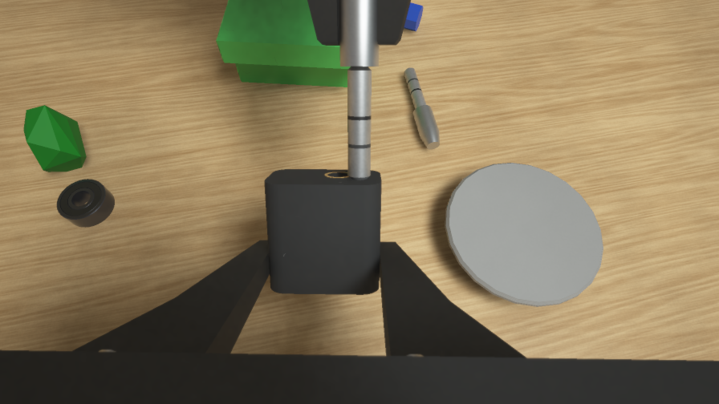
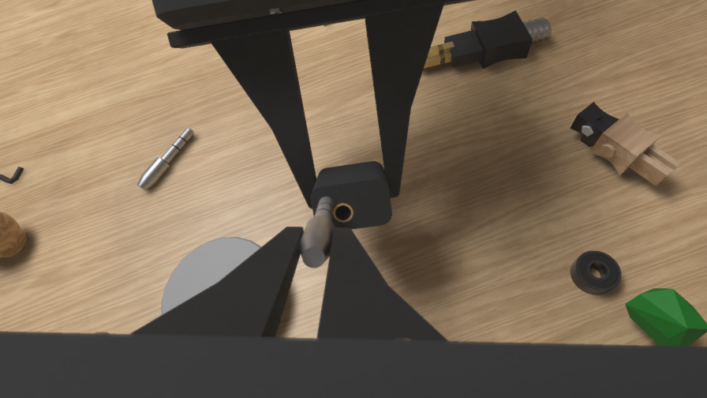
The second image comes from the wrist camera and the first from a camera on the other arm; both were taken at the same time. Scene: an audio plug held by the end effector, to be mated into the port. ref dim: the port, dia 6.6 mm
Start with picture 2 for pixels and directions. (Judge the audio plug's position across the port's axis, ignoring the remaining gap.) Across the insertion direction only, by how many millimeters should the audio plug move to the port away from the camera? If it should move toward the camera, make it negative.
+3 mm
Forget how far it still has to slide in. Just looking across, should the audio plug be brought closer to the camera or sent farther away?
farther away
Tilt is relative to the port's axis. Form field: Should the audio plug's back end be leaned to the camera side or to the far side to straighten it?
The back end should be leaned 1.7° to the far side.
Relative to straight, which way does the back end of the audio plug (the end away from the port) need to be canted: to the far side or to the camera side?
Far side
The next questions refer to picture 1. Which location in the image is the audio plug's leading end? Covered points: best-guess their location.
(359, 178)
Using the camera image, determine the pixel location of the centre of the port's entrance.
(338, 174)
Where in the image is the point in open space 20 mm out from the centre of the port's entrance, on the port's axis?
(338, 105)
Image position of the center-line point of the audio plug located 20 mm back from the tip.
(359, 105)
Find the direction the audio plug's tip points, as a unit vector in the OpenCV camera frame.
[0.00, 0.95, 0.30]
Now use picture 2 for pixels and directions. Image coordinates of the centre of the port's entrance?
(343, 212)
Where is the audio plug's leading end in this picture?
(326, 203)
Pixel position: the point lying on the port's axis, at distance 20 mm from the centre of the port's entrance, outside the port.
(341, 231)
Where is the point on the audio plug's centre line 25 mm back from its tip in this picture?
(321, 224)
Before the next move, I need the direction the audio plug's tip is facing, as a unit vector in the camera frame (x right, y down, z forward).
[0.01, -0.28, 0.96]
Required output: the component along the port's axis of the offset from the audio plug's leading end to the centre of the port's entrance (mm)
0
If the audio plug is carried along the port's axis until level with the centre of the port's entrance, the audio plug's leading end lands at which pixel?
(326, 203)
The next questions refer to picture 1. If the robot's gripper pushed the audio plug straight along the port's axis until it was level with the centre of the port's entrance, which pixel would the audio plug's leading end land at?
(359, 178)
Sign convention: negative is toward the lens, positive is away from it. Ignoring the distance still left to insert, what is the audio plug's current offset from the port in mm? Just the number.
-5
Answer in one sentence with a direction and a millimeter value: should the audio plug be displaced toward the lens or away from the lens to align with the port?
It should be displaced 5 mm away from the lens.
